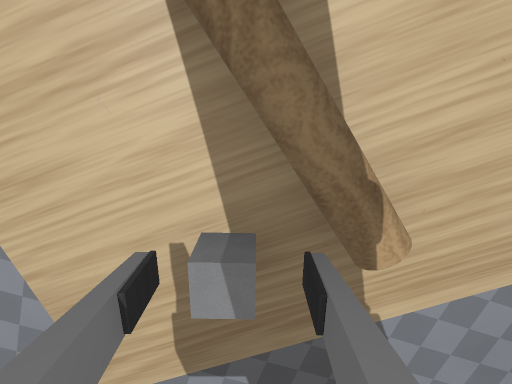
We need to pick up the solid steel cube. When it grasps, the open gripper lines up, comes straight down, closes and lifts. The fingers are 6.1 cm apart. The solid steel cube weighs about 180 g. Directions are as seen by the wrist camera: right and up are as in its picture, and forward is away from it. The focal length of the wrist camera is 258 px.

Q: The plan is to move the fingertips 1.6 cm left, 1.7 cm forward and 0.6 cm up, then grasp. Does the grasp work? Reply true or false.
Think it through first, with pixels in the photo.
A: Open fingertips: [137, 245] and [262, 246]
Their height above the table: 0.9 cm
Way in: clear.
The fingers overlap it by 1.9 cm from their tips.
Width at the pads: 2.8 cm
Once gripped, the pads press on it head-on.
Weight: about 180 g
Center of mass: [226, 272], 1.1 cm horizontally from the middle of where it's gripped
The pads can hold that.
Answer: true

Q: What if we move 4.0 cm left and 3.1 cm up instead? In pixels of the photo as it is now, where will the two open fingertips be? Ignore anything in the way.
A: [63, 193] and [208, 194]
